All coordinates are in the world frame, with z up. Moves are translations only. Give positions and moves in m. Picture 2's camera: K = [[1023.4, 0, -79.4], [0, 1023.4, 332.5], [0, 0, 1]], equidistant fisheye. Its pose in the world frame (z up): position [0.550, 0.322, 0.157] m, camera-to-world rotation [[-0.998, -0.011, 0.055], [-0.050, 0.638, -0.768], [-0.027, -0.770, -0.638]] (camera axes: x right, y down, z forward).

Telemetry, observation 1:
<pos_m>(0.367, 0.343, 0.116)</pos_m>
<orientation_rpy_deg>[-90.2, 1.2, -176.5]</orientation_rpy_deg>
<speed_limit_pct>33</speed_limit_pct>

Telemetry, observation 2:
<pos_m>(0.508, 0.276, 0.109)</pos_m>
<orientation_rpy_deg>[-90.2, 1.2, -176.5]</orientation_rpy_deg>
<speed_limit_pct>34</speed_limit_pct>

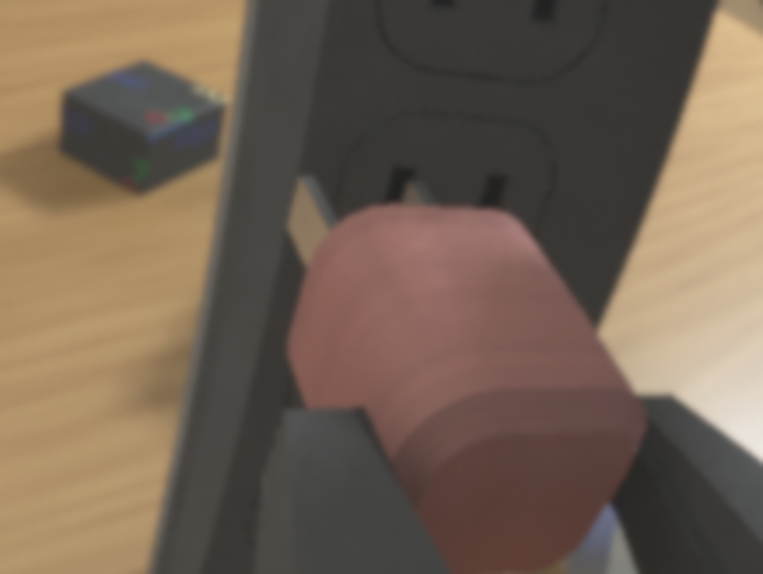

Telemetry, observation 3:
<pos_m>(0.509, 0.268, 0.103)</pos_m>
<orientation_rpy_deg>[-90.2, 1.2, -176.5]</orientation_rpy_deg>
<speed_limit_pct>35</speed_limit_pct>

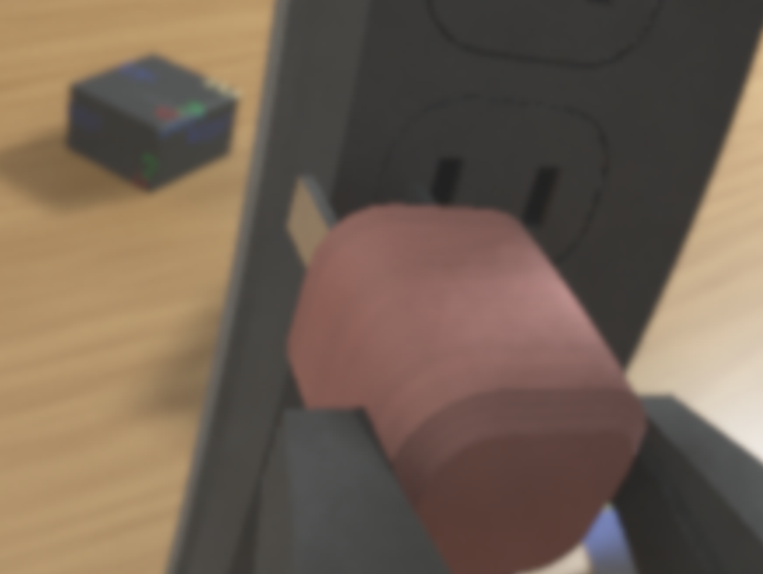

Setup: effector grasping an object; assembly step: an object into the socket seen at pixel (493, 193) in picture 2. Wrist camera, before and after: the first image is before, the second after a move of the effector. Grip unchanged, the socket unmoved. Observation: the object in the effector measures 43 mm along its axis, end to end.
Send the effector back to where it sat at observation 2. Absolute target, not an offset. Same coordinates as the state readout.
(0.508, 0.276, 0.109)

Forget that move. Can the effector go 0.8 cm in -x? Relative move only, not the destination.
(-0.008, 0.000, 0.000)
